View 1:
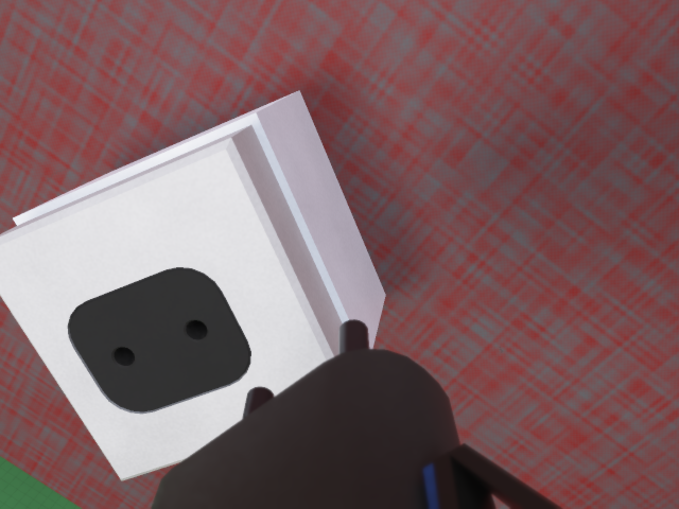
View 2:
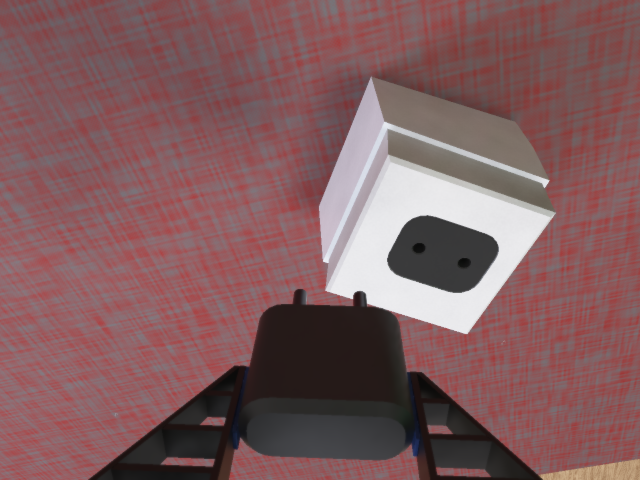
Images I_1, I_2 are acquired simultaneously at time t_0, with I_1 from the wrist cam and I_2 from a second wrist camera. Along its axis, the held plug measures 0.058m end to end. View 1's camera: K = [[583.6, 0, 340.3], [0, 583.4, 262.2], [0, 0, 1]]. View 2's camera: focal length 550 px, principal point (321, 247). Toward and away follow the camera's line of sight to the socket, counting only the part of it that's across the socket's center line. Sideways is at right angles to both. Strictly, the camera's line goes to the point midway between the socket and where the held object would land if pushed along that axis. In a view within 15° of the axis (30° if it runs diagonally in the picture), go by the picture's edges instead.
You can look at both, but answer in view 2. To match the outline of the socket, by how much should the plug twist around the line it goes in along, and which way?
Clockwise, 18°.
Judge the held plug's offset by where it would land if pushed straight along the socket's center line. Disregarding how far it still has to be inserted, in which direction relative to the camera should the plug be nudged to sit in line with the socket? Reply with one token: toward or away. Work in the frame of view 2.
away
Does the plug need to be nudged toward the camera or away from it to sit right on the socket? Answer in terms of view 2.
Away from it
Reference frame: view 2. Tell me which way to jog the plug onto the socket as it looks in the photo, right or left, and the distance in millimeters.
Right, 39 millimeters
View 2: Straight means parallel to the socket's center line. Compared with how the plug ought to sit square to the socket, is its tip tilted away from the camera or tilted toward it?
Away from the camera
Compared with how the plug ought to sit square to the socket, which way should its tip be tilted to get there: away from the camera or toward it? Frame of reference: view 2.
Toward it
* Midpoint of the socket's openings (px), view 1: (159, 344)
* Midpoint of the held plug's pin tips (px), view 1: (305, 363)
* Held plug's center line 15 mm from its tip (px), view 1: (299, 435)
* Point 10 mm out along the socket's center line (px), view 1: (143, 367)
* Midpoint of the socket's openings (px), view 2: (442, 256)
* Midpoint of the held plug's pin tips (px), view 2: (330, 294)
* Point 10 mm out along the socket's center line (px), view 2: (444, 272)
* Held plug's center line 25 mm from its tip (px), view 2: (328, 344)
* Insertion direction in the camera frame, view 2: [0.08, -0.60, 0.80]
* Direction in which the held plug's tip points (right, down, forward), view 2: [0.03, -0.49, 0.87]
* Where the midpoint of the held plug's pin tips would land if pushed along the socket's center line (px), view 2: (337, 227)
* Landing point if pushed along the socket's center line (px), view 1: (325, 273)
